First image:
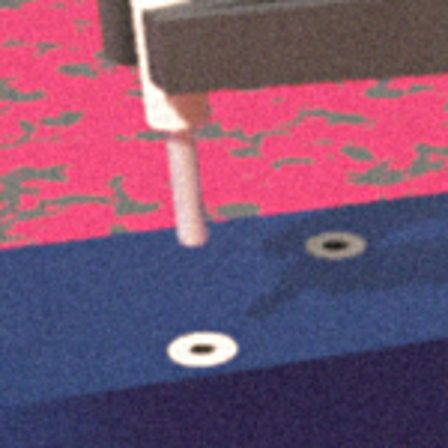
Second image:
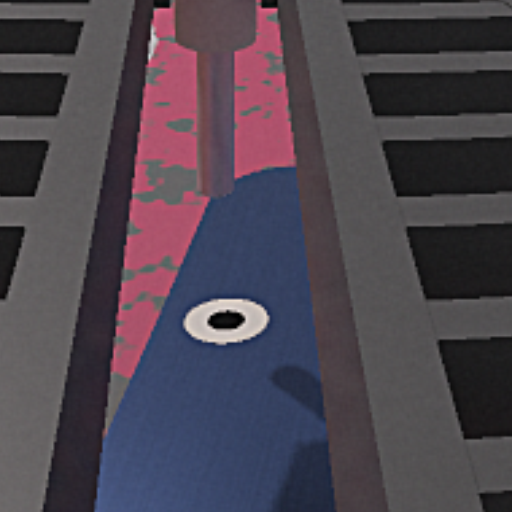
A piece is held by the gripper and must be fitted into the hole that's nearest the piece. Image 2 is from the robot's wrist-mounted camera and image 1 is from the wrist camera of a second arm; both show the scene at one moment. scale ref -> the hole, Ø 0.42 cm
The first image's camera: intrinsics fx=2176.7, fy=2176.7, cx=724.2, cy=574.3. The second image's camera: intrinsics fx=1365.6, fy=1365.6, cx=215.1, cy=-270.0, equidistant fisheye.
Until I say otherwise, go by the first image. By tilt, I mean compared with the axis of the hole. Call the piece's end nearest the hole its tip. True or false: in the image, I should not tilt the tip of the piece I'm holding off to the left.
False

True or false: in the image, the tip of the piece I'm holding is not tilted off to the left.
True

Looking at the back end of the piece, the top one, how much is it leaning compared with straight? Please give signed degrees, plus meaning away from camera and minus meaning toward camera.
+3.8°

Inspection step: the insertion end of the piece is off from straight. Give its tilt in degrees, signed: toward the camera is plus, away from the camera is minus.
3.8°
